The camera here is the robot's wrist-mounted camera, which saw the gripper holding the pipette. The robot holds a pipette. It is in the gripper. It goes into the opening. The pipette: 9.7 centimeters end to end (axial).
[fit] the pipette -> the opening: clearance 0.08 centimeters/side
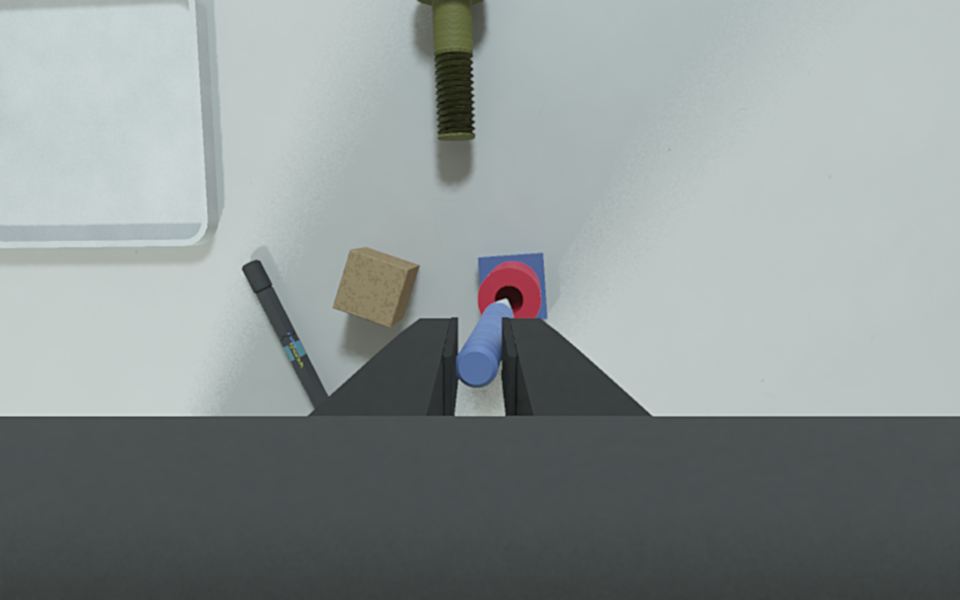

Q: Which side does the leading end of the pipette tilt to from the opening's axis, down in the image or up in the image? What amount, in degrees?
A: 1.3° up
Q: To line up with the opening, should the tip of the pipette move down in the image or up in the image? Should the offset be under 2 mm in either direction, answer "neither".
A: neither
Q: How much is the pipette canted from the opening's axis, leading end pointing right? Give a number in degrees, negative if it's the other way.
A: 1.1
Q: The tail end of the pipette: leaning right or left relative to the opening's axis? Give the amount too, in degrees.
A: 1.1° left
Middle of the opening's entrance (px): [508, 299]
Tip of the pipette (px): [505, 301]
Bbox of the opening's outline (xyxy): [494, 285, 523, 314]
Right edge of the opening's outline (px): [523, 300]
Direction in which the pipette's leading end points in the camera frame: [0.10, -0.14, 0.99]
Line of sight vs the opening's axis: 6.9°
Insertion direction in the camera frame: [0.08, -0.11, 0.99]
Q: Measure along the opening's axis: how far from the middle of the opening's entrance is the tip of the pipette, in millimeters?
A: Can't tell exactly when looking along the axis: about 0 to 16 mm. A side view would settle it.
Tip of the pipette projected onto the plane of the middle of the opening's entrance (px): [506, 299]
